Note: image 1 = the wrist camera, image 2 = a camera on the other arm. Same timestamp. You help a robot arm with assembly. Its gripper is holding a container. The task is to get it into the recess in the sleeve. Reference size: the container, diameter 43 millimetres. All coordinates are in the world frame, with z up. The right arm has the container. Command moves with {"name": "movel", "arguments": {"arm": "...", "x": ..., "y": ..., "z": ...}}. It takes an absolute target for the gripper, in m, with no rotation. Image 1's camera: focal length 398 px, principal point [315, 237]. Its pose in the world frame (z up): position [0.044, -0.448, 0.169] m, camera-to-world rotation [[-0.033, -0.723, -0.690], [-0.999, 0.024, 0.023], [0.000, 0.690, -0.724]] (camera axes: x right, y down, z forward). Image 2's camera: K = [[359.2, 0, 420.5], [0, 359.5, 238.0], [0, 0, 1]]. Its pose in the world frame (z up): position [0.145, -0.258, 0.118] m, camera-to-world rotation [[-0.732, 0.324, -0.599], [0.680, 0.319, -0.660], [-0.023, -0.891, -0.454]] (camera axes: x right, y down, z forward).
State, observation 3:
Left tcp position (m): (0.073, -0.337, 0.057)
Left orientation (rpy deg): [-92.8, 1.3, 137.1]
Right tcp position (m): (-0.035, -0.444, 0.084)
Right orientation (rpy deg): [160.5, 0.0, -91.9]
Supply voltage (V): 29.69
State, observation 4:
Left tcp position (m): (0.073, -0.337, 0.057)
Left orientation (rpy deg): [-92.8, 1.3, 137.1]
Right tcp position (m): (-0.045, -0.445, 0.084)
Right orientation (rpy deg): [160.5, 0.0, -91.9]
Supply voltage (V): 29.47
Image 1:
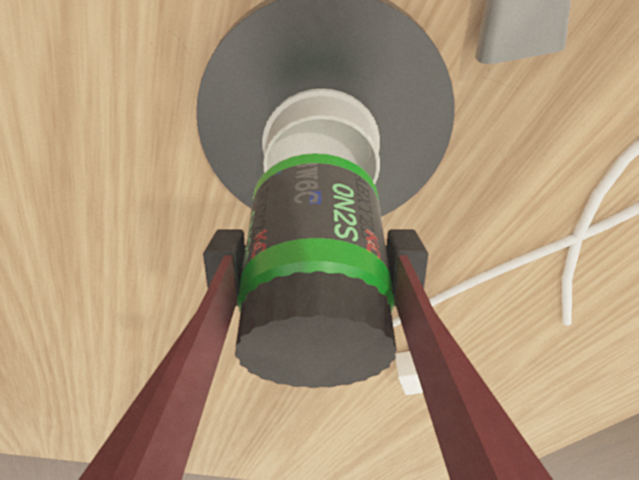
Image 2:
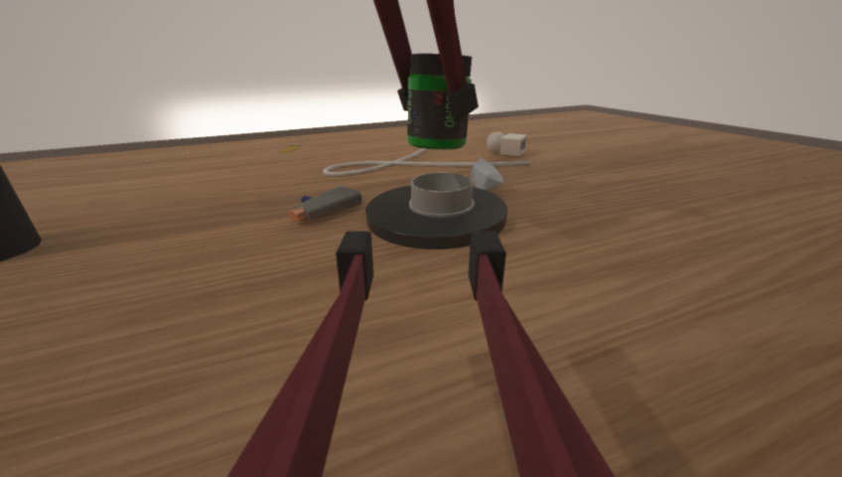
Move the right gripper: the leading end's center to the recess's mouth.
{"name": "movel", "arguments": {"arm": "right", "x": -0.053, "y": -0.447, "z": 0.054}}
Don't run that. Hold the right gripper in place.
{"name": "movel", "arguments": {"arm": "right", "x": -0.045, "y": -0.445, "z": 0.084}}
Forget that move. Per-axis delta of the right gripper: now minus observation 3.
(-0.010, -0.001, 0.000)
